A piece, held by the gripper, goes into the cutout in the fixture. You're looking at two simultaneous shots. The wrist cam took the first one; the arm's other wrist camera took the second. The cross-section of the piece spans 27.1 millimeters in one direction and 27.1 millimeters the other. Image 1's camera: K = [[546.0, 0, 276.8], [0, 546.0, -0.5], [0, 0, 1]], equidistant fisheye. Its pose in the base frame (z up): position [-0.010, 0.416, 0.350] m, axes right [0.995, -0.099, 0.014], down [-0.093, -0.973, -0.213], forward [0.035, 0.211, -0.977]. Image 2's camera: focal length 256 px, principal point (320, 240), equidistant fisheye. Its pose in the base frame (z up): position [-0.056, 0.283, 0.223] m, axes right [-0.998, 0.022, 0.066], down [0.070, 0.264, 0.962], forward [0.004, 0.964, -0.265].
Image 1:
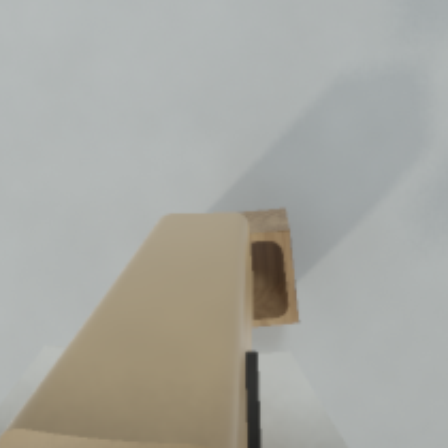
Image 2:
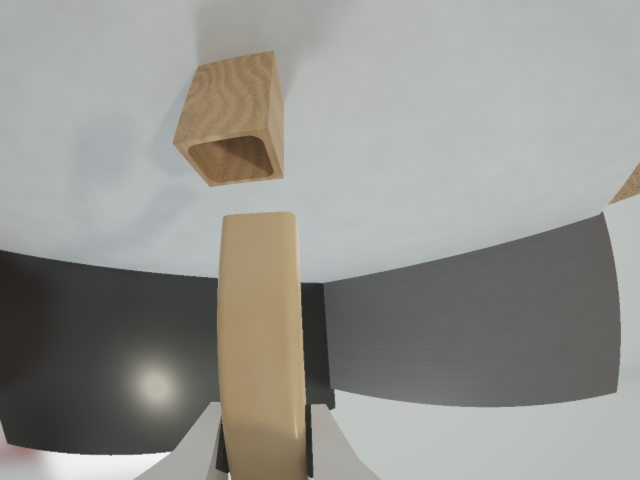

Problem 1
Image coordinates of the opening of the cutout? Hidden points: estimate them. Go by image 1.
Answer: (243, 282)

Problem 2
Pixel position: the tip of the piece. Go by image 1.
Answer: (204, 256)

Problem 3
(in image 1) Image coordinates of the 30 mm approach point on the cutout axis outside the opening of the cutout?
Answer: (238, 312)

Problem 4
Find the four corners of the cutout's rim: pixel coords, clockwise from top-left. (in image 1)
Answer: (196, 245), (281, 239), (290, 316), (206, 322)

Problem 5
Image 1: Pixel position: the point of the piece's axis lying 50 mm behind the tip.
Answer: (183, 329)

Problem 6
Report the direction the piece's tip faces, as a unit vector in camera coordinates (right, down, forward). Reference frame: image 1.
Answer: [-0.04, 0.14, 0.99]

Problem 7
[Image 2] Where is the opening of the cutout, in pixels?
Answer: (232, 162)

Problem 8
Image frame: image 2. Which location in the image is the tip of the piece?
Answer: (263, 227)

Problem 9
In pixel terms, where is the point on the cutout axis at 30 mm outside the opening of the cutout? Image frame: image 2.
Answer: (227, 239)

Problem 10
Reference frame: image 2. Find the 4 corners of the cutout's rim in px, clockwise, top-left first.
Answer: (182, 147), (260, 133), (275, 176), (212, 183)

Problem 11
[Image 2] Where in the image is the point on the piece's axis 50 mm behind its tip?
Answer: (264, 360)

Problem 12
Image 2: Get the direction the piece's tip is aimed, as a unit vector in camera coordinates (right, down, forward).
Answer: [-0.05, -0.94, 0.33]

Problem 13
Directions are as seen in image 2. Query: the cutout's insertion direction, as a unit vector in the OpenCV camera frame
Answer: [-0.07, -0.96, 0.27]

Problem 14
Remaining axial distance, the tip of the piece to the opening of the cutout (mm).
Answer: 21.7 mm

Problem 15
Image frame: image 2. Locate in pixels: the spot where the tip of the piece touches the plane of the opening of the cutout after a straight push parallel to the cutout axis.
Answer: (263, 179)

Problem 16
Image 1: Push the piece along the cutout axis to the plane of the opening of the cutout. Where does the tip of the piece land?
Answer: (212, 240)

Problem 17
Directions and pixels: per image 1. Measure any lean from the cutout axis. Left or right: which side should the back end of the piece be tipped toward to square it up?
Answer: Left

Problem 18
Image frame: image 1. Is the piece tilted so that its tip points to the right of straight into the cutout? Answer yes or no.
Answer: no

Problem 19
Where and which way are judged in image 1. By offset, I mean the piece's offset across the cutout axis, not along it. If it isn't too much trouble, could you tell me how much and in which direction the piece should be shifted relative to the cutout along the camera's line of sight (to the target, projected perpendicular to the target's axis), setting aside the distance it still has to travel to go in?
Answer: 11.4 mm away from the camera

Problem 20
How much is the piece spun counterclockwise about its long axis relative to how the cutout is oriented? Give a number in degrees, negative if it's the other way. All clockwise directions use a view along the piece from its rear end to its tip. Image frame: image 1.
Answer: -2

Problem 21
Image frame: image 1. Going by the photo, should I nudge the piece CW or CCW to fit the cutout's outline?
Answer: Nudge it 2° CCW.

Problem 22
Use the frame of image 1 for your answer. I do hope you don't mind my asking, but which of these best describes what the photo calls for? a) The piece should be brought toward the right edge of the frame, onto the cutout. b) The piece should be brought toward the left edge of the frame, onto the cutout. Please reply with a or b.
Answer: a

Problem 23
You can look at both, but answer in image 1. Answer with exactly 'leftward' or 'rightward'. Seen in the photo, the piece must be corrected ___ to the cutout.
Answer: rightward

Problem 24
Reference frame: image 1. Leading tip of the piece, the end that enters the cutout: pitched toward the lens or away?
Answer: Toward the lens

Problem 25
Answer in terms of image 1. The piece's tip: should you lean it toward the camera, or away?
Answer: away
